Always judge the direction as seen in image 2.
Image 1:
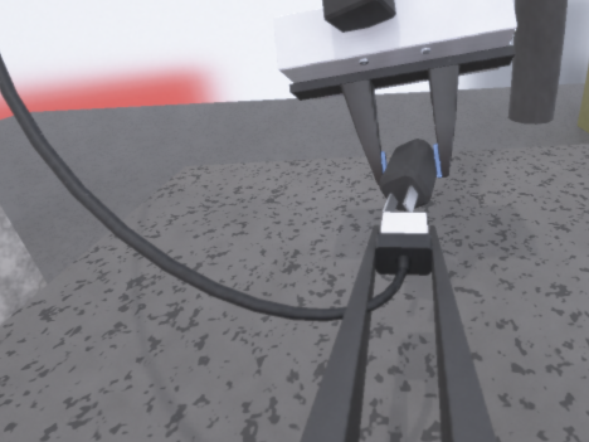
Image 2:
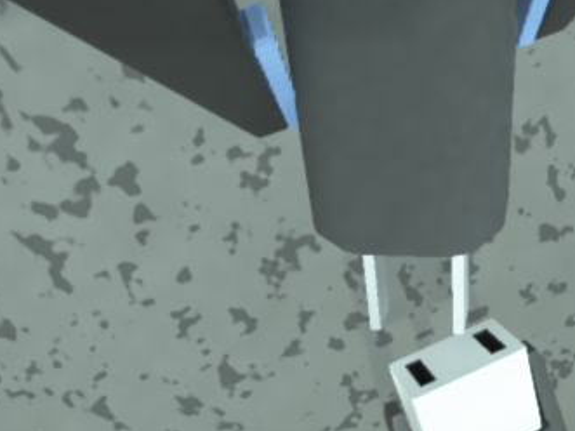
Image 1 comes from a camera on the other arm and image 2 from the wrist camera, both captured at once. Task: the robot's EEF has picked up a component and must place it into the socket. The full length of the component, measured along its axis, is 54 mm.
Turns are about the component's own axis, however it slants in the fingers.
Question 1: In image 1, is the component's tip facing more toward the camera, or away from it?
toward
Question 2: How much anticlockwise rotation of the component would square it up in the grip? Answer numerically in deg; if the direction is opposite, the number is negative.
+22.3
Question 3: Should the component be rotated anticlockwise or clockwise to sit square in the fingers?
anticlockwise
